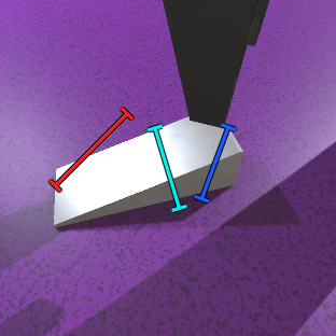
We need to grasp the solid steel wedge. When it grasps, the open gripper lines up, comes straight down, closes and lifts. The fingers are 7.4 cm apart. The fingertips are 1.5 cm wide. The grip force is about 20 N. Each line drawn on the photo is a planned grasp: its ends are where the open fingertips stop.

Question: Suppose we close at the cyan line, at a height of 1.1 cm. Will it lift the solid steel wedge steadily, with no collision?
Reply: Yes
